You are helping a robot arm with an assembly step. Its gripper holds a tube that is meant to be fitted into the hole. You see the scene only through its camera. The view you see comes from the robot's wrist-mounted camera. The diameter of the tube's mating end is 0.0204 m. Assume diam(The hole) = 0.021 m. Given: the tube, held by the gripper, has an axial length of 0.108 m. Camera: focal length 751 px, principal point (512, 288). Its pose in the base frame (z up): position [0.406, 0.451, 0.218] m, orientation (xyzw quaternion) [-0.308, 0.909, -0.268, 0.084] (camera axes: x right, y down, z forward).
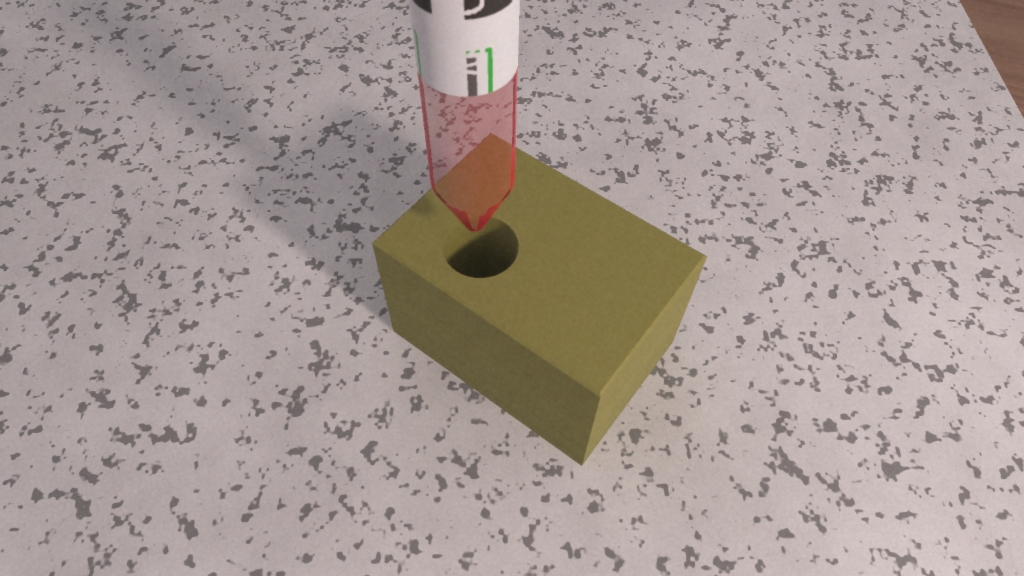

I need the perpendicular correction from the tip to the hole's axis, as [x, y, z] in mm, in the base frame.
[-0.4, -1.5, 0.0]
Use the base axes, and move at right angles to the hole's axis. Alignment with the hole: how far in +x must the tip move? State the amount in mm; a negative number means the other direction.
0
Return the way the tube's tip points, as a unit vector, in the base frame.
[0.00, 0.00, -1.00]
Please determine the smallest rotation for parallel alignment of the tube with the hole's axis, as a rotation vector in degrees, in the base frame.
[0, 0, 0]
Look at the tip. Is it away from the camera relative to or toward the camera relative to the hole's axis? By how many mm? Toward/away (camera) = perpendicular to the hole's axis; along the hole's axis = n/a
Toward, 1 mm
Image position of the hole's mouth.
(480, 246)
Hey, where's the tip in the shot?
(474, 223)
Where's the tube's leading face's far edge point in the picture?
(474, 216)
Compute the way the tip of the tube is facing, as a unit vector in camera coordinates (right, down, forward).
[-0.01, 0.54, 0.84]
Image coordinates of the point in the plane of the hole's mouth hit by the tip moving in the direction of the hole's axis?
(475, 248)
